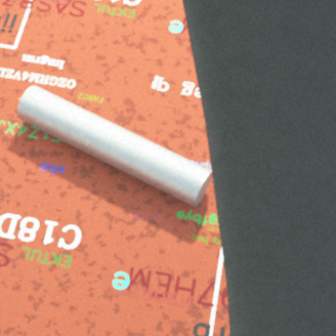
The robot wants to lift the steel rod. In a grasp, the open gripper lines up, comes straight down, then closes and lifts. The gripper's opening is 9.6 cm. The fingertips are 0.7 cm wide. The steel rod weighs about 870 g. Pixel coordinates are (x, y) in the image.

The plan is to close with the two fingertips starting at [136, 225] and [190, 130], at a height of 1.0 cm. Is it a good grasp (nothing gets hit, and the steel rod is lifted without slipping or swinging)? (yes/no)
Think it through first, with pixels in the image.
Way in: clear.
The fingers overlap it by 2.0 cm from their tips.
Width at the pads: 3.0 cm
Once gripped, the pads press on it head-on.
Weight: about 870 g
Center of mass: [112, 144], 4.7 cm horizontally from the middle of where it's gripped
That's more twist than the pads can resist.
Answer: no
